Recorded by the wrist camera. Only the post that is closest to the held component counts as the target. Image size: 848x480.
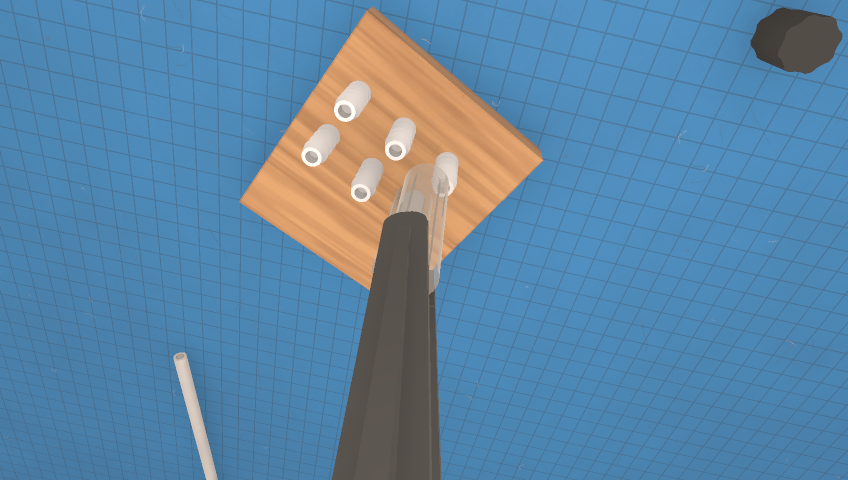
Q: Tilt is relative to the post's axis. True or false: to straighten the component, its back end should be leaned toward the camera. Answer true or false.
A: true

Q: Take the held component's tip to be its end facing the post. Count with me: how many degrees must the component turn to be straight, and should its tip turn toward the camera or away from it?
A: 3 degrees, away from the camera.

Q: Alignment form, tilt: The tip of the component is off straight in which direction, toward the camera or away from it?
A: The tip is off straight by 3° toward the camera.

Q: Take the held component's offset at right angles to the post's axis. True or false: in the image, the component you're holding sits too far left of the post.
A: True

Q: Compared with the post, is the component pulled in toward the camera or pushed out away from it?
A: Pulled in

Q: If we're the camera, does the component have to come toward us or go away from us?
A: away from us

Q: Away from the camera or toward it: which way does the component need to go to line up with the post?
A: away
